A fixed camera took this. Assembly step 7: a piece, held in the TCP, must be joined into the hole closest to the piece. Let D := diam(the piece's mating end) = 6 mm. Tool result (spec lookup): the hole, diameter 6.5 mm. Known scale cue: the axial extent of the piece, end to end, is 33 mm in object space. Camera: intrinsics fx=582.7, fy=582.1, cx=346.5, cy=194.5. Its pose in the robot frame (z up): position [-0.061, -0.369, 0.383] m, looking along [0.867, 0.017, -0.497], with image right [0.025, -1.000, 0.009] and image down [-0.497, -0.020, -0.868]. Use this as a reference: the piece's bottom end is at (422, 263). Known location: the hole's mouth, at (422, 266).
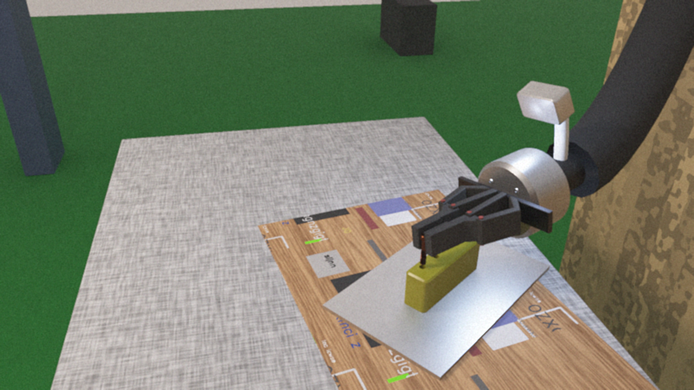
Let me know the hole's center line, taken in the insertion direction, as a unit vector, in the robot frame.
[0.00, 0.00, -1.00]
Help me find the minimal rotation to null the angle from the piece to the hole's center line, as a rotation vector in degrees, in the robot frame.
[0, 0, 0]
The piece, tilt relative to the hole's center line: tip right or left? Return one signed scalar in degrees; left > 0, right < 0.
0
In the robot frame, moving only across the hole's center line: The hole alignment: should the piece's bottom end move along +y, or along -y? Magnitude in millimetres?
0.0 mm
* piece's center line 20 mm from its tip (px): (424, 246)
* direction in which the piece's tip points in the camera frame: [-0.01, 0.87, 0.50]
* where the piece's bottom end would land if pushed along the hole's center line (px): (422, 266)
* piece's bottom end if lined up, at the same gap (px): (422, 263)
